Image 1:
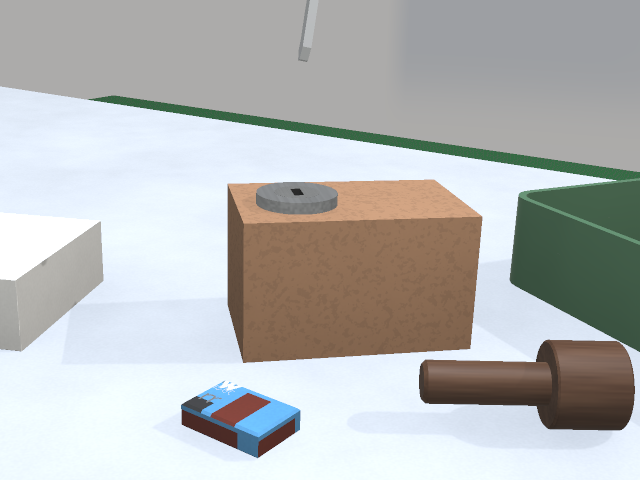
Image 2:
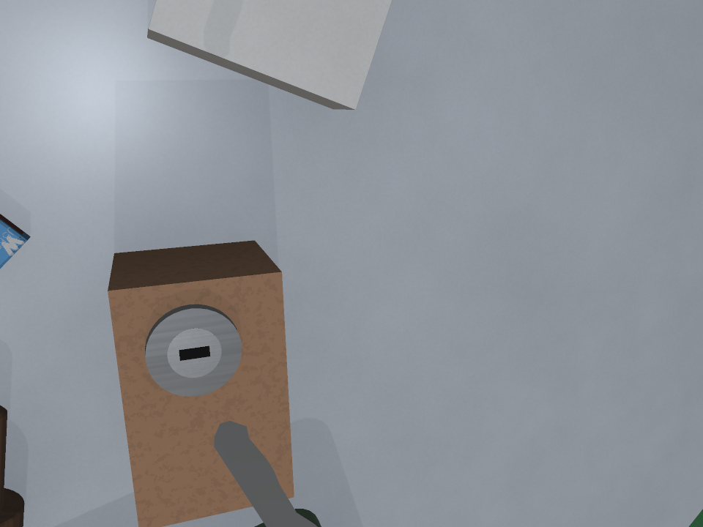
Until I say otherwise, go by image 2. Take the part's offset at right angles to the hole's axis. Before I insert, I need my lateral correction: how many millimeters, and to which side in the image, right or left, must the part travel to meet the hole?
2.4 mm, left

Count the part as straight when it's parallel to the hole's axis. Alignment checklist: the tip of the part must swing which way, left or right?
right

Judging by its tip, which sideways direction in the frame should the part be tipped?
Right

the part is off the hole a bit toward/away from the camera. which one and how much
away, 1.5 mm

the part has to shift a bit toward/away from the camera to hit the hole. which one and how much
toward, 1.5 mm

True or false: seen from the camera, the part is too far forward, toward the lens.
False

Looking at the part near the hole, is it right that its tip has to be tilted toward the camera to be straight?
No

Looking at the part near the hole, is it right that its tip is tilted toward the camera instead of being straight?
Yes

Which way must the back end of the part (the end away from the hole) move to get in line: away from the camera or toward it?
Toward it
